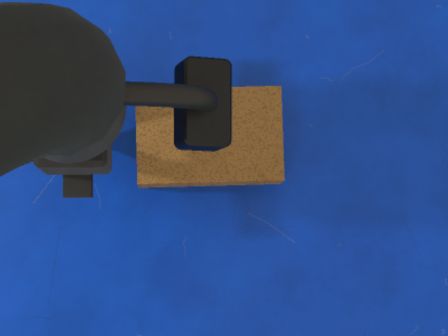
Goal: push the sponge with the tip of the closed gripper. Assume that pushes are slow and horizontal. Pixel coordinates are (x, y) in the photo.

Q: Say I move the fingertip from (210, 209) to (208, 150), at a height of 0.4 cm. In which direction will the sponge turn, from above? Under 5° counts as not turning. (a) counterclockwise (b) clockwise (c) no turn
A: c
